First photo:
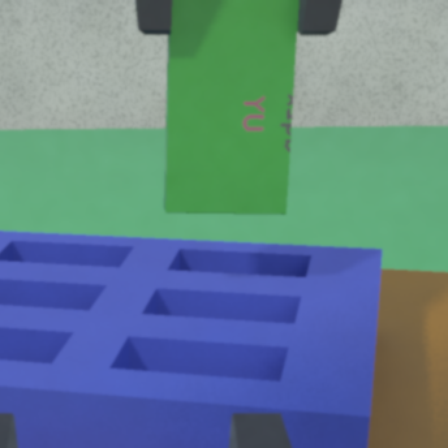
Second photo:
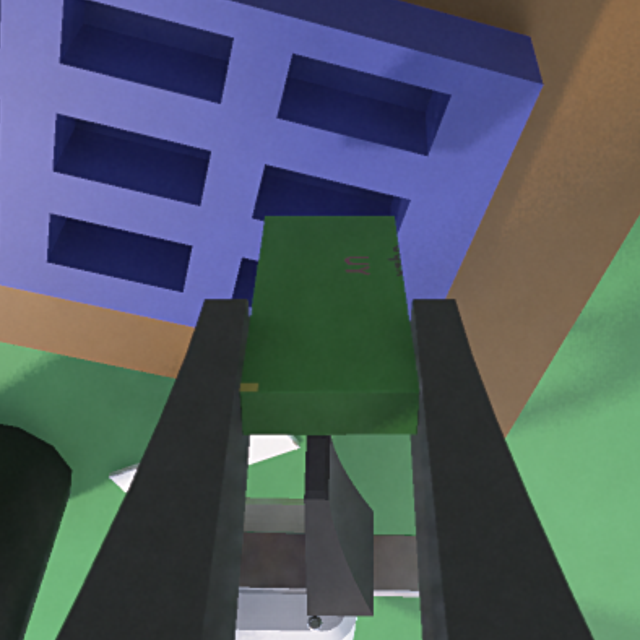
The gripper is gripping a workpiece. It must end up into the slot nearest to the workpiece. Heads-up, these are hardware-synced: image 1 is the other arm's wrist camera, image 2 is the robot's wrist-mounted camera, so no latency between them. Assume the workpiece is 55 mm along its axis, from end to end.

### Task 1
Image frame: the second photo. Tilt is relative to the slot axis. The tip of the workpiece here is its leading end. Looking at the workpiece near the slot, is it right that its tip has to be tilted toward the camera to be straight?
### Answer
Yes
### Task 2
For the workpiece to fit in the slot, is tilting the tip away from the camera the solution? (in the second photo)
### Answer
No
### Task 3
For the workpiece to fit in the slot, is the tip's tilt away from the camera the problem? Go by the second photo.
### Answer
Yes
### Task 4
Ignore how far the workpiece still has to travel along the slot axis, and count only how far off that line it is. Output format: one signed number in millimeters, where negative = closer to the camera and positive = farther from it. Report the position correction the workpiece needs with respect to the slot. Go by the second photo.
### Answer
7.2
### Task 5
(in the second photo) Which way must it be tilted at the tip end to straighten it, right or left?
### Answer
right
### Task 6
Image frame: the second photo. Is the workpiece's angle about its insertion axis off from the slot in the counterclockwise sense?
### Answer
Yes.
